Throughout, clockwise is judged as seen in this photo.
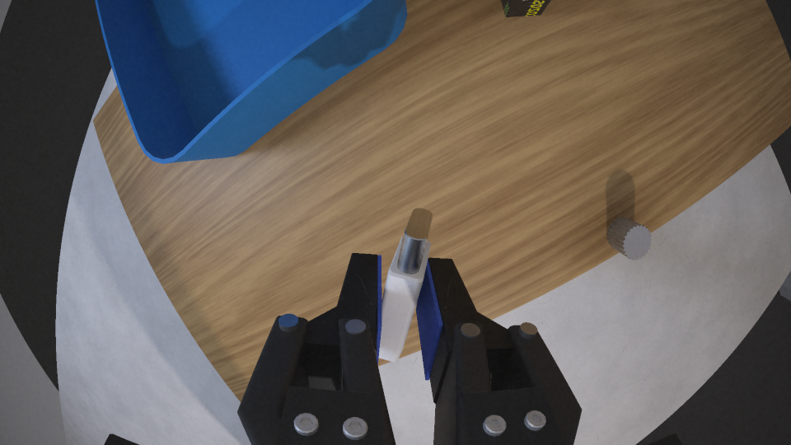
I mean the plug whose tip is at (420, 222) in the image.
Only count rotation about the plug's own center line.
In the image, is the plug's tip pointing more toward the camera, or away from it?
toward
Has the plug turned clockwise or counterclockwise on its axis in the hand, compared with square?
clockwise
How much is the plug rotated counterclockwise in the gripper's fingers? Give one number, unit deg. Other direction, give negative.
-13
